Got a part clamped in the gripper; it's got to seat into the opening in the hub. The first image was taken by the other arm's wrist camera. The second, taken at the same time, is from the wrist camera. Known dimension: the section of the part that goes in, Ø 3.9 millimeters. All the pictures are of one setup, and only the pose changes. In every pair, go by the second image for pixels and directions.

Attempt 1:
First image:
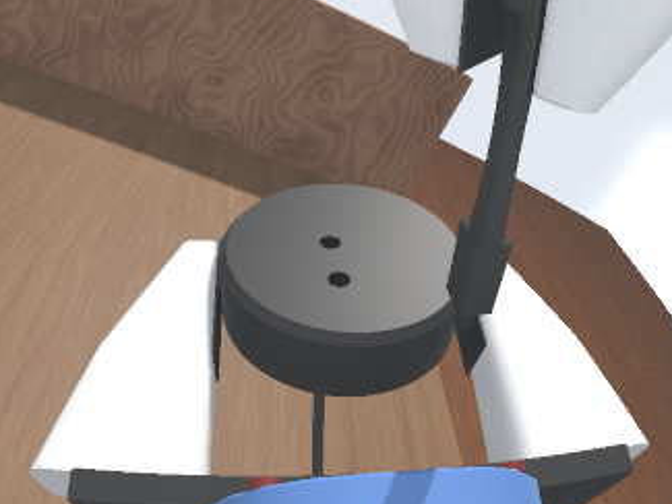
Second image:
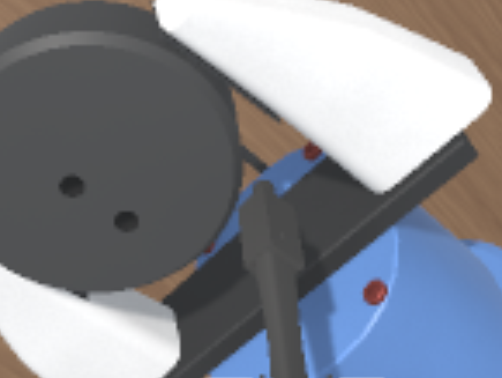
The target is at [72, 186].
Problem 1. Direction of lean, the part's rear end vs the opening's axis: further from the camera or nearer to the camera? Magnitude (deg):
4 degrees further

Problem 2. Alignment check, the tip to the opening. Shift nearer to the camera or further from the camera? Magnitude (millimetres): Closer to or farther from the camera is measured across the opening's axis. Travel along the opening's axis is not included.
0.8 mm nearer

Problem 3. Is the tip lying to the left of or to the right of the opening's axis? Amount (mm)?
32.4 mm right

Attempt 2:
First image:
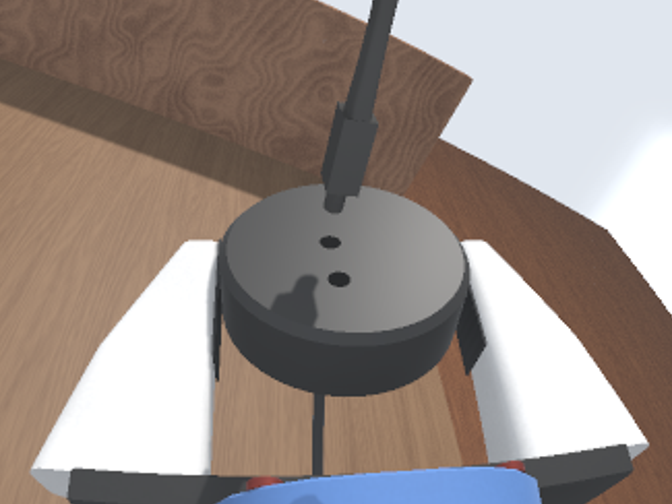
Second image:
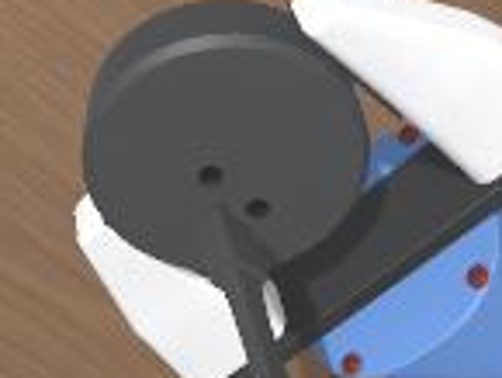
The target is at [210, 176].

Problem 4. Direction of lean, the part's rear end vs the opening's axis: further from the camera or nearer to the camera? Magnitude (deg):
5 degrees nearer

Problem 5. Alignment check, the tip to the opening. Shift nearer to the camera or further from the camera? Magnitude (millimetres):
1.2 mm nearer

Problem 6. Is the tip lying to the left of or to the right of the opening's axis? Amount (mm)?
0.7 mm right
